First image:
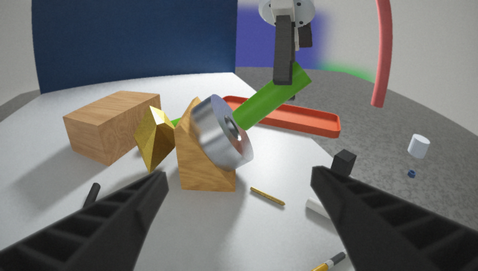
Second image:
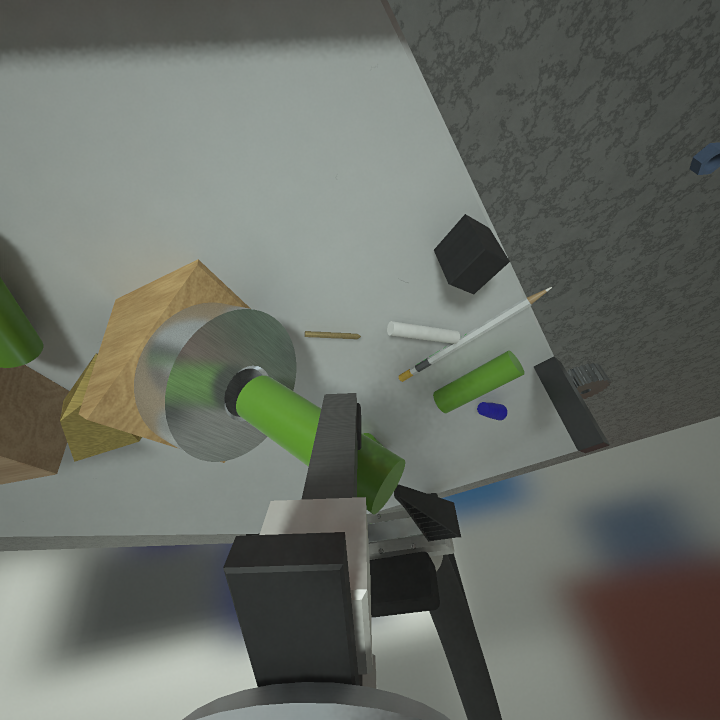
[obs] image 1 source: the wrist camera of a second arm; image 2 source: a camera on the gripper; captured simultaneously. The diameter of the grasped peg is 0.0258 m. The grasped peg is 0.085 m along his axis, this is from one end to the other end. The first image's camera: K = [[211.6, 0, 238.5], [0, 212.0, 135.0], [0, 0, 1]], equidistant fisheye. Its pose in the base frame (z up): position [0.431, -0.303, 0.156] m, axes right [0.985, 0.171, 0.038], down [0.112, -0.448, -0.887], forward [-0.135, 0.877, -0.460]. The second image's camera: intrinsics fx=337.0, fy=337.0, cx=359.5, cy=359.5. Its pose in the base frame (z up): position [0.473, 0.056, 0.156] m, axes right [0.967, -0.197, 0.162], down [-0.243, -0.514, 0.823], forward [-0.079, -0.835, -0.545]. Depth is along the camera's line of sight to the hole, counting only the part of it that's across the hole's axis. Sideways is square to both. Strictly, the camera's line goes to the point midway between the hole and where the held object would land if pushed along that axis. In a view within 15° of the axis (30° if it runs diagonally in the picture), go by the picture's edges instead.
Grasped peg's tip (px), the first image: x=240, y=120
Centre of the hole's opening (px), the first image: x=232, y=127
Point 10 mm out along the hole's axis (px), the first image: x=240, y=123
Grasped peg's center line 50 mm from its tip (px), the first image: x=276, y=92
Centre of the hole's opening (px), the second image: x=248, y=393
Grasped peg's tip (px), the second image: x=256, y=397
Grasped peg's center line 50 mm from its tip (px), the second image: x=326, y=444
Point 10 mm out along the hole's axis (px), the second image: x=261, y=398
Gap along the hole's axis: 10.4 mm
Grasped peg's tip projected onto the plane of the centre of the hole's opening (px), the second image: x=243, y=392
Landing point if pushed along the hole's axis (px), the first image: x=232, y=125

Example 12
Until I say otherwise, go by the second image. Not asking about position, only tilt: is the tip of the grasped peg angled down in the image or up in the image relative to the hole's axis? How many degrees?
Up, 10°

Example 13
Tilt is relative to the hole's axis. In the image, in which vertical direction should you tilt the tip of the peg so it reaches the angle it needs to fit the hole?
Down

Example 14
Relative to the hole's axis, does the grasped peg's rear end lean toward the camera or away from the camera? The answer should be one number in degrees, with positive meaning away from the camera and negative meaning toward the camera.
5

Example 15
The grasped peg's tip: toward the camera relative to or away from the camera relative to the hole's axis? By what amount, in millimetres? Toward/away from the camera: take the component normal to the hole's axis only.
Toward, 4.0 mm
